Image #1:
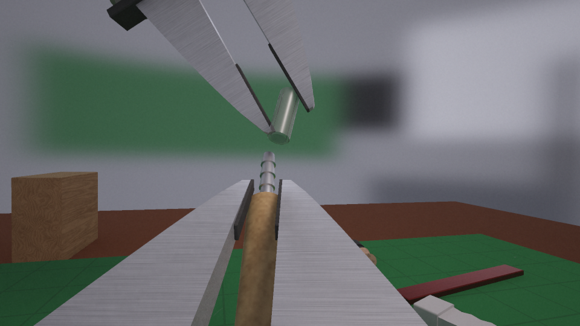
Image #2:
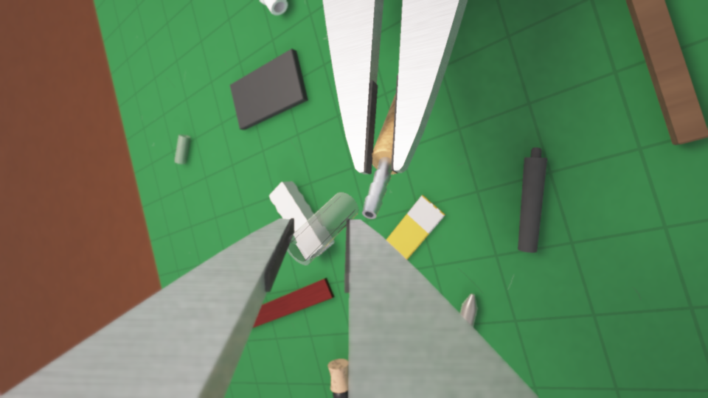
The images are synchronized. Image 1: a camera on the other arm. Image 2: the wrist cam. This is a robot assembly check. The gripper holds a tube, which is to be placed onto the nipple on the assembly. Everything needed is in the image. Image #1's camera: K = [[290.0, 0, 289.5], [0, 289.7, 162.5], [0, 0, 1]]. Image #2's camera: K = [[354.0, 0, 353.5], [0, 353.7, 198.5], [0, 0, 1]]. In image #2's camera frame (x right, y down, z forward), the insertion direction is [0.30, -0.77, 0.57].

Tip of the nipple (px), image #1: (268, 155)
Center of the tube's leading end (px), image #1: (278, 138)
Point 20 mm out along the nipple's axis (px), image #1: (270, 127)
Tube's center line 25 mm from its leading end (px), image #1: (289, 96)
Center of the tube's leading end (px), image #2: (347, 203)
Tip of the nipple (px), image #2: (369, 214)
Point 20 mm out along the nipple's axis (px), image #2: (352, 262)
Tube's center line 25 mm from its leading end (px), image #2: (300, 249)
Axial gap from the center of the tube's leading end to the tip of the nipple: 2.0 mm
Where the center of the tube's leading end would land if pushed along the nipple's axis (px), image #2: (348, 199)
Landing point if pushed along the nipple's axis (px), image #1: (278, 141)

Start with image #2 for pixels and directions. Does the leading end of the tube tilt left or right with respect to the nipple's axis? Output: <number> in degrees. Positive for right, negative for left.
19

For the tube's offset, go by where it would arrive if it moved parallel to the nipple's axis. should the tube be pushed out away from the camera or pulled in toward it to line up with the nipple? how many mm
pushed out away from the camera, 4.4 mm

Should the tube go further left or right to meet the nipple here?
right

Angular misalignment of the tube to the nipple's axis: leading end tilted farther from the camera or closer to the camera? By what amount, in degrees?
Farther, 6 degrees

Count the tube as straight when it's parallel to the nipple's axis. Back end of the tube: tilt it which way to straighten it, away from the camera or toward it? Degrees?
Away from the camera, 6°

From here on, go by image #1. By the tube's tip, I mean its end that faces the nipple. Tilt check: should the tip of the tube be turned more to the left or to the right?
right

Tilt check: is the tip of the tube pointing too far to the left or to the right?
left
